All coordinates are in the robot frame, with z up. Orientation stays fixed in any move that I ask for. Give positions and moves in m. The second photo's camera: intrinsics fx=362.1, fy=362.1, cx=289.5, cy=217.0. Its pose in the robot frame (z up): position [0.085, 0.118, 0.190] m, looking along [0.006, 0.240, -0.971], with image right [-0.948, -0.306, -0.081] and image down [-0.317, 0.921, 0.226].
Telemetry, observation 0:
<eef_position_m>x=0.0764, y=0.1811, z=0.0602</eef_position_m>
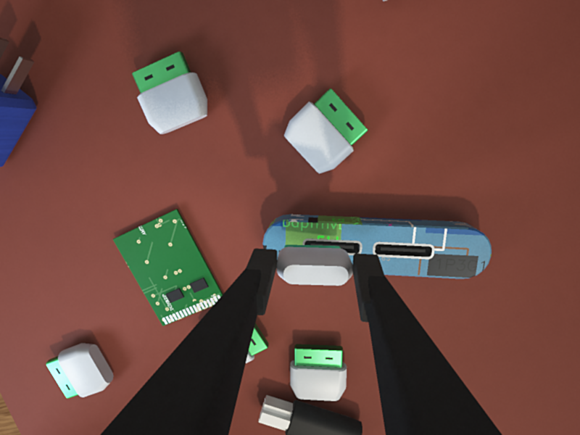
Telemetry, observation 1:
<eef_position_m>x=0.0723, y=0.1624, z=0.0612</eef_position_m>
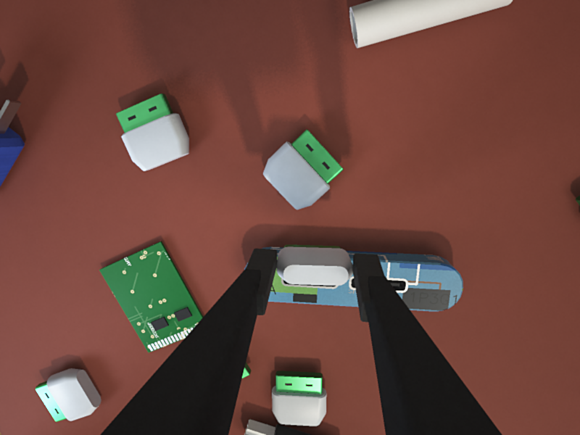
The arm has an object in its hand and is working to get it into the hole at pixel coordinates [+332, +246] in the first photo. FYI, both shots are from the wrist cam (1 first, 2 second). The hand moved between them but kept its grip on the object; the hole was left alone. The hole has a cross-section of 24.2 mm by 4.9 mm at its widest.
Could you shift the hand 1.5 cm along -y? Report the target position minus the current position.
x=0.0000, y=-0.0150, z=0.0000
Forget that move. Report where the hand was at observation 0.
x=0.0764, y=0.1811, z=0.0602
